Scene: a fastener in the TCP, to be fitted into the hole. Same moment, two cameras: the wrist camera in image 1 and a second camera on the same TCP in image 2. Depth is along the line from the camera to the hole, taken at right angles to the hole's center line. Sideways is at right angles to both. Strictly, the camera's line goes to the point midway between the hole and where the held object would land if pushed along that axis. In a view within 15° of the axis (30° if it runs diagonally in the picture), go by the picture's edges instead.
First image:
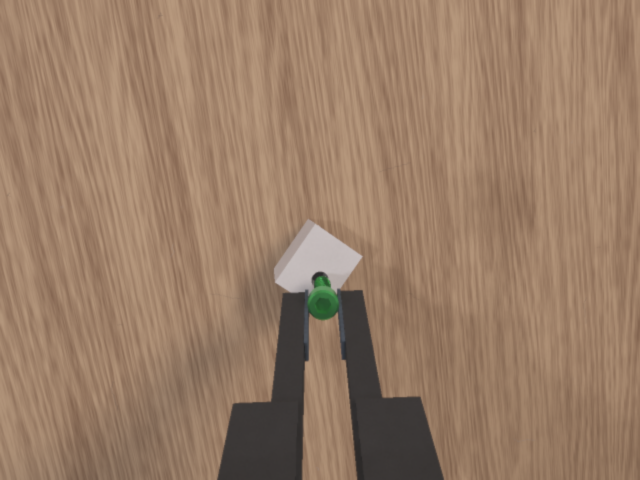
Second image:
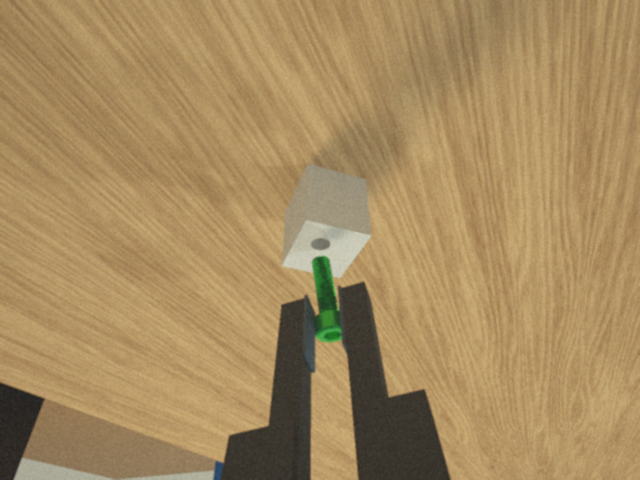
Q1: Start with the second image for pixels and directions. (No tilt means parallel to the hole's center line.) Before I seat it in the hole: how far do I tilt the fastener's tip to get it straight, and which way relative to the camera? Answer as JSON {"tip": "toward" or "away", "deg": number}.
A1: {"tip": "toward", "deg": 2}
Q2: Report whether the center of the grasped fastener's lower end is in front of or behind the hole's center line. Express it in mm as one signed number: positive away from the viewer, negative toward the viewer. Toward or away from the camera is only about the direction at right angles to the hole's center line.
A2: 0.1
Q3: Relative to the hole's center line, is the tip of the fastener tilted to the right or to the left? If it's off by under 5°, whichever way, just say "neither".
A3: Left
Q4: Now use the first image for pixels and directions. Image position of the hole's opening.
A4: (320, 280)
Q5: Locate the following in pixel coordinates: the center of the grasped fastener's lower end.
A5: (322, 283)
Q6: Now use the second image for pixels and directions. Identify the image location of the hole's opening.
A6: (320, 244)
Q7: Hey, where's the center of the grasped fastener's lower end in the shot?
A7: (320, 260)
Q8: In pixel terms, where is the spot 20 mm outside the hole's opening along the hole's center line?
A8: (320, 283)
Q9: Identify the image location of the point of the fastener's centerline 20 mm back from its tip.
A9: (327, 301)
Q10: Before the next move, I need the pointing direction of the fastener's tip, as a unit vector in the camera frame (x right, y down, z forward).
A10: [-0.13, -0.75, 0.64]
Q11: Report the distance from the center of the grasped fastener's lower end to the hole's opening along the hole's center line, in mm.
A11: 8.6
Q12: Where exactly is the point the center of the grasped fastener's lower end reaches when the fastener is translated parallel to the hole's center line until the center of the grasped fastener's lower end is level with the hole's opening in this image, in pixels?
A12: (320, 244)
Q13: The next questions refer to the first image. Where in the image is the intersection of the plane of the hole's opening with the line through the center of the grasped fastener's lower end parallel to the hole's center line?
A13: (320, 279)
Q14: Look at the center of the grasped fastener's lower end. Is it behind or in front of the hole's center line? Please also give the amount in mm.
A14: 0.1 mm in front
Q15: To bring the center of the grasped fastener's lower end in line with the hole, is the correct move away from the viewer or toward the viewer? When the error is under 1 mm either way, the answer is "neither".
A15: neither
